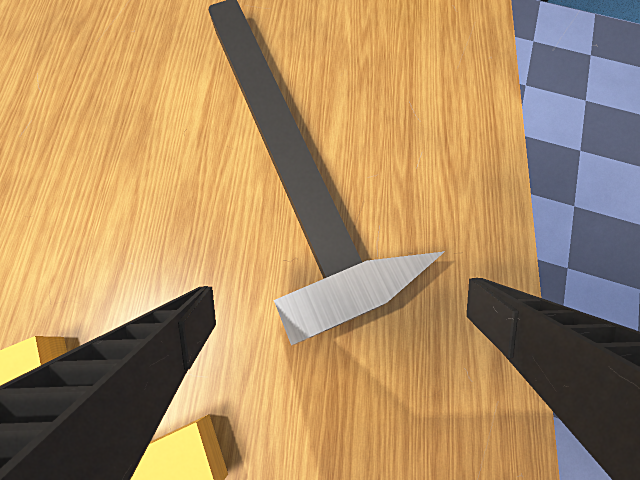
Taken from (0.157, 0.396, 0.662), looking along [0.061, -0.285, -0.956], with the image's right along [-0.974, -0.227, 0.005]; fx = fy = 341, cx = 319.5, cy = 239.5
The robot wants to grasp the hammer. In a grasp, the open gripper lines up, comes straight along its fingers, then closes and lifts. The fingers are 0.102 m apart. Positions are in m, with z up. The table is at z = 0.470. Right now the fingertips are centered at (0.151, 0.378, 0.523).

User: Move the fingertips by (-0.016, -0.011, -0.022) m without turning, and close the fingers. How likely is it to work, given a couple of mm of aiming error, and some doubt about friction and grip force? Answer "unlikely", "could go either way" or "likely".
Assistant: unlikely
